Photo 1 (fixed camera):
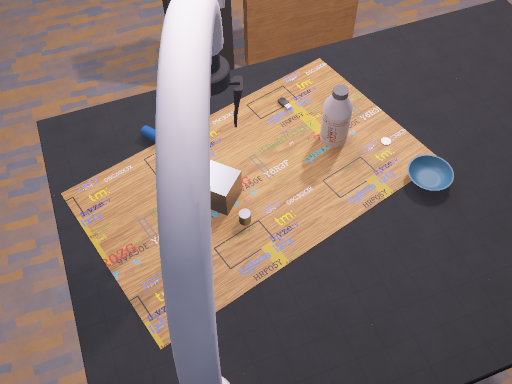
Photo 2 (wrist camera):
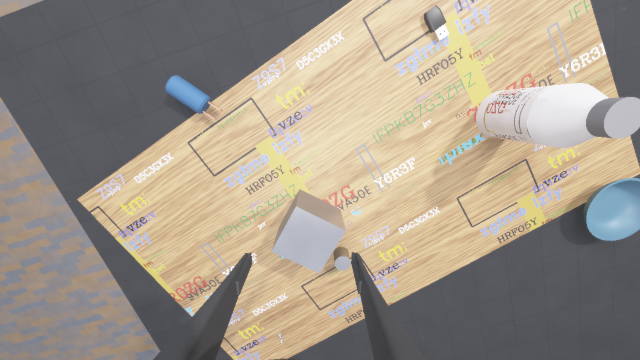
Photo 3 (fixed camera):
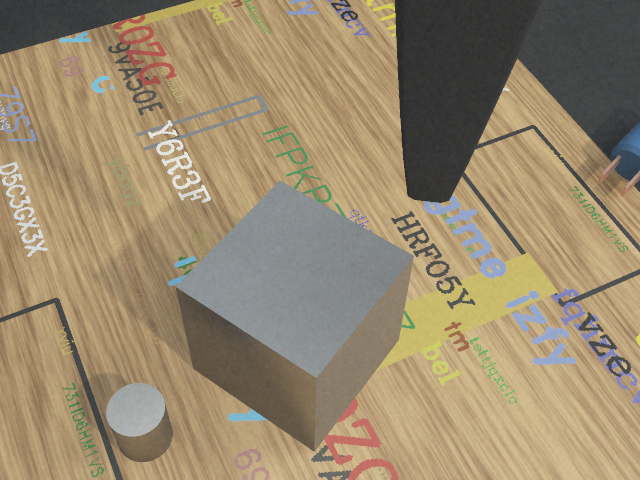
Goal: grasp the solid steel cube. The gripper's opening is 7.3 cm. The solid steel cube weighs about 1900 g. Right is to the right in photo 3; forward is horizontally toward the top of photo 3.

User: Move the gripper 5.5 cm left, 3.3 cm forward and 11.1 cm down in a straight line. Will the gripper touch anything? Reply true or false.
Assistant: true
